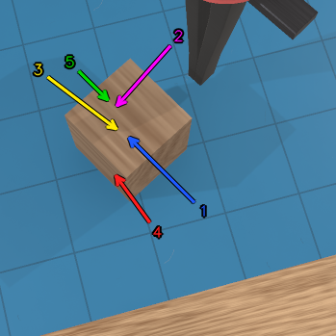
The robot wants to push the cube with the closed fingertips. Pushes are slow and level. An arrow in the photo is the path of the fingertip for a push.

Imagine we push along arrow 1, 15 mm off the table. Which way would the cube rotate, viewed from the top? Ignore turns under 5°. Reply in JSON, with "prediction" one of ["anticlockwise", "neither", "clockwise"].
{"prediction": "neither"}
